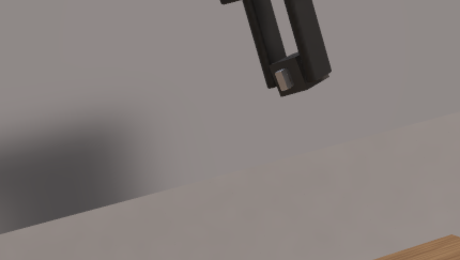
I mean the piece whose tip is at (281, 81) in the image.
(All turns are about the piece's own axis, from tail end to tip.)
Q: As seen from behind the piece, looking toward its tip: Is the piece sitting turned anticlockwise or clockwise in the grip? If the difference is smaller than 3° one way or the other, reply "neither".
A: Clockwise
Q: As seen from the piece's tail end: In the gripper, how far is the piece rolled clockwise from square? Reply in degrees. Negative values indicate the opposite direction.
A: +6
